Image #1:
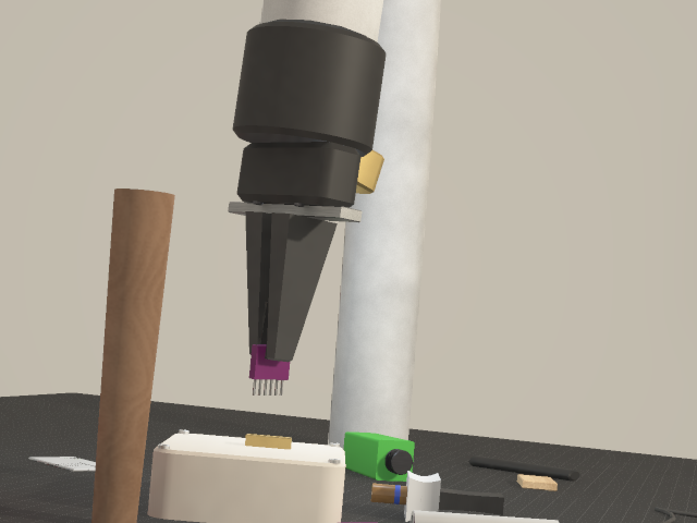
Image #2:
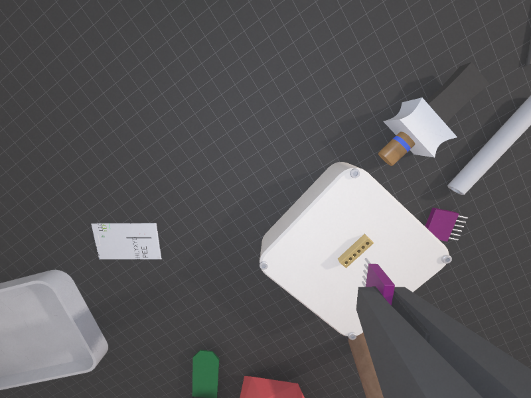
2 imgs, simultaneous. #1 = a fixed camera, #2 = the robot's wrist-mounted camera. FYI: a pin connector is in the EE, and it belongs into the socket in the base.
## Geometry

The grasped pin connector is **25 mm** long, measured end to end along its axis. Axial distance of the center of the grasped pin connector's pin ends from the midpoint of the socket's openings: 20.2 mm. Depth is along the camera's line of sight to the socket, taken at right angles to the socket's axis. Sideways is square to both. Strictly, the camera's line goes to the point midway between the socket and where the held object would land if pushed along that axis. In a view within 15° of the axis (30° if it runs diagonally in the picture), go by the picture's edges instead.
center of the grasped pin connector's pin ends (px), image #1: (267, 395)
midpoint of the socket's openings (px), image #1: (269, 435)
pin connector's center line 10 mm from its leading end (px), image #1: (269, 375)
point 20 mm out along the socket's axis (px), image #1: (272, 396)
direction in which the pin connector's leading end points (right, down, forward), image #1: [-0.09, 1.00, -0.01]
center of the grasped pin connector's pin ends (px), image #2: (364, 273)
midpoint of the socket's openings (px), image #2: (356, 253)
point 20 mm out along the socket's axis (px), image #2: (369, 271)
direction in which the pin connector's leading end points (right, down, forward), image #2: [0.01, -0.28, 0.96]
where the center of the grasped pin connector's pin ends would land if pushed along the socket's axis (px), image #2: (352, 255)
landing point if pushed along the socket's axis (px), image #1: (263, 435)

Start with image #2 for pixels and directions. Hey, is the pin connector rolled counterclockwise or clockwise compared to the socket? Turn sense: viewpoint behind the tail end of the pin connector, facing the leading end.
counterclockwise

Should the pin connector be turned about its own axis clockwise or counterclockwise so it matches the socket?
clockwise

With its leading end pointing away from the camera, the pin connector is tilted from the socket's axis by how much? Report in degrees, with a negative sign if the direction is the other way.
-2

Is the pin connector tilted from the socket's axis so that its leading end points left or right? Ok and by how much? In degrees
1° left

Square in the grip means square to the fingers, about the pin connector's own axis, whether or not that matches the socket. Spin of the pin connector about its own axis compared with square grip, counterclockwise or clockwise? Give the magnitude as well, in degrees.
0°

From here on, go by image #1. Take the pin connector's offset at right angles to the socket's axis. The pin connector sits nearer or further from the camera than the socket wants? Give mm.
Further, 1.2 mm.

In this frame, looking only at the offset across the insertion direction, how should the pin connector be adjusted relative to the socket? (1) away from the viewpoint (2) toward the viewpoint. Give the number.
2
